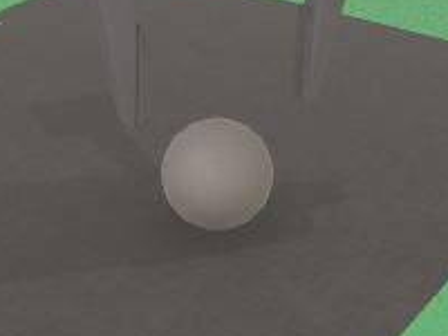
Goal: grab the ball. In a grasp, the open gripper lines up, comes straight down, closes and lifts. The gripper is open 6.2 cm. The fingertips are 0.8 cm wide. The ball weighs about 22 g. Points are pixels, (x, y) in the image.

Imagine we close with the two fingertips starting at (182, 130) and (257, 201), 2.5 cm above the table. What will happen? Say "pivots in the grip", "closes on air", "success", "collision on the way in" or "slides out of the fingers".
success
